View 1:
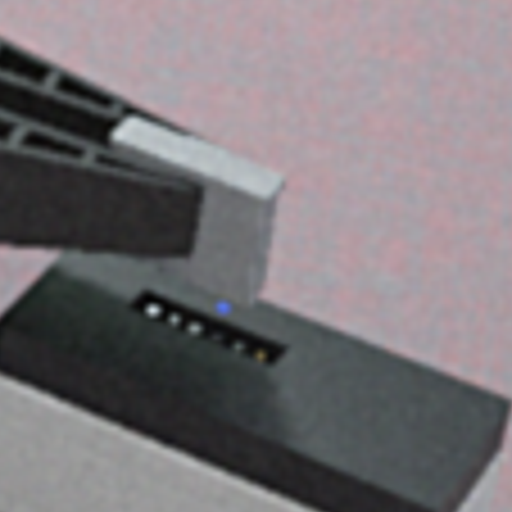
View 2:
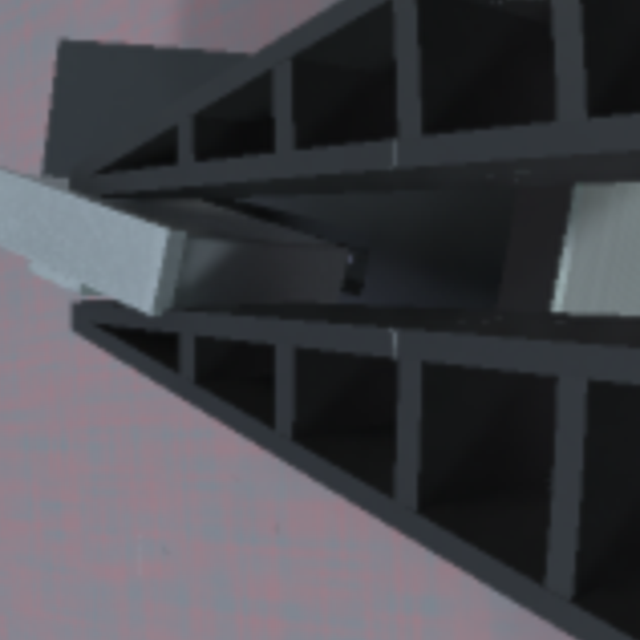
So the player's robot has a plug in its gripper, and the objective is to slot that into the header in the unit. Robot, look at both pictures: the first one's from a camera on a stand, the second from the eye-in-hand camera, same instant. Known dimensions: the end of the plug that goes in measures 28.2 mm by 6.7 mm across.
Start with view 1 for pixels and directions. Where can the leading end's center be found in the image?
[184, 268]
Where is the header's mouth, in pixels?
[207, 326]
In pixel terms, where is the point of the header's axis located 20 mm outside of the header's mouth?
[222, 235]
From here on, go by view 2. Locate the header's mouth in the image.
[275, 240]
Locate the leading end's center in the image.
[246, 248]
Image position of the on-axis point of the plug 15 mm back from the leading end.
[137, 238]
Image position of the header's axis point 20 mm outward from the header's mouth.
[140, 234]
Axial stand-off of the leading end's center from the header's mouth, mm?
10.1 mm
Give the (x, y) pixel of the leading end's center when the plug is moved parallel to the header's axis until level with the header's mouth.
[311, 250]
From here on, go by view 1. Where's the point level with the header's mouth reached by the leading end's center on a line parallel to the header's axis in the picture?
[177, 314]
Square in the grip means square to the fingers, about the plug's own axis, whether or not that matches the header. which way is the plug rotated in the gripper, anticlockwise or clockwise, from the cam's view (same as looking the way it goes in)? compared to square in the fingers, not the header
clockwise
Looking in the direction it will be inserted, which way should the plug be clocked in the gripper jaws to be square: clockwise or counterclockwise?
Counterclockwise
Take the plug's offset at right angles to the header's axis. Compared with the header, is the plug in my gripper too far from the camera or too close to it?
It's too far from the camera.
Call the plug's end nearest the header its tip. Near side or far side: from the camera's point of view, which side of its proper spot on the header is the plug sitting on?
Far side
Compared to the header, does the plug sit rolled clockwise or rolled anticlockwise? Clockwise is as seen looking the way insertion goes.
clockwise
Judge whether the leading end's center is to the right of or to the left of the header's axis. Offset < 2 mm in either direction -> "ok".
left
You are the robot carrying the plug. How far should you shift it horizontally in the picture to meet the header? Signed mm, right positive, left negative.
+5.5 mm
